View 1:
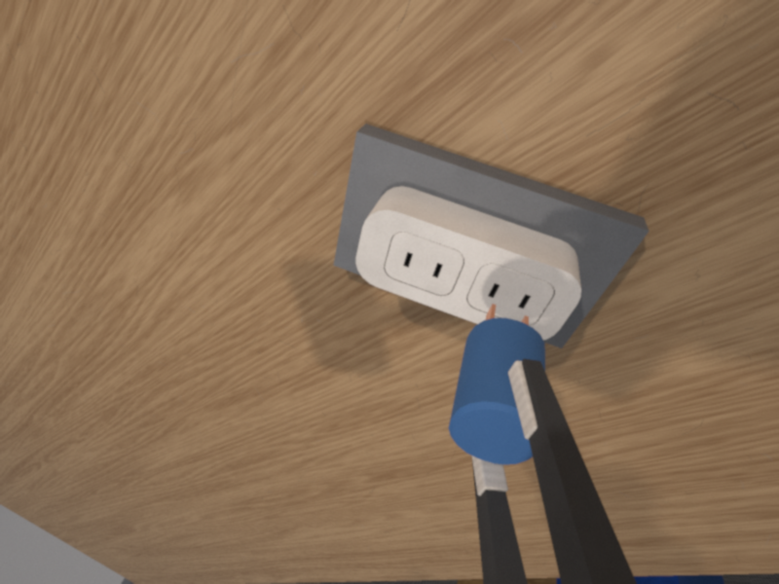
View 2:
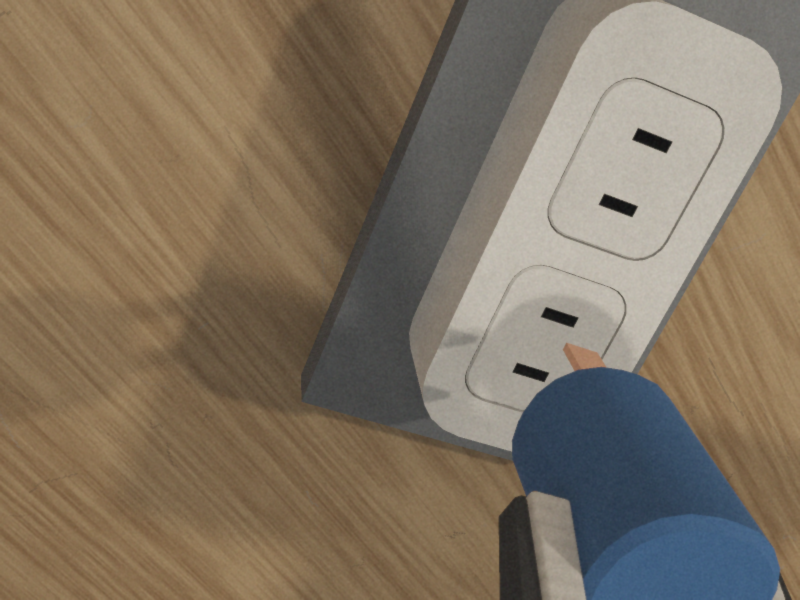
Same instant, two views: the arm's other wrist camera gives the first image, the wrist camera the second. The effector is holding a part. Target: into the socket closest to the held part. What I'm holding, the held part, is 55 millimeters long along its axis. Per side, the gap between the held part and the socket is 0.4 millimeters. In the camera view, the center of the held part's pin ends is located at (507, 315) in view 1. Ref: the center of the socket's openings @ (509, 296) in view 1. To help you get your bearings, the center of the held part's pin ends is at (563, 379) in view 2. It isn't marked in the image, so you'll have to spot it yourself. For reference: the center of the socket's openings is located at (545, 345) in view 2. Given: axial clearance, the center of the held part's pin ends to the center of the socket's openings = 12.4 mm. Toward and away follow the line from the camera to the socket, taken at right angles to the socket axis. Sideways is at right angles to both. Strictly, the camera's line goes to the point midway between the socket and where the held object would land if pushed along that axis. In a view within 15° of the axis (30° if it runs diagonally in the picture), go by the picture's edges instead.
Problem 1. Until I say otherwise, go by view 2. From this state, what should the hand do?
It's lined up and straight, so slide it straight in.
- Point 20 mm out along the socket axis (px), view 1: (505, 329)
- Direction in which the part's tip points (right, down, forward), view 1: [0.27, -0.59, 0.76]
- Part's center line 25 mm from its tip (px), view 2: (607, 463)
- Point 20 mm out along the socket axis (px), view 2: (574, 402)
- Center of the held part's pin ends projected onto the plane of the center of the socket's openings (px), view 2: (546, 345)
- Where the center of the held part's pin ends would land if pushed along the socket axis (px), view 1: (509, 295)
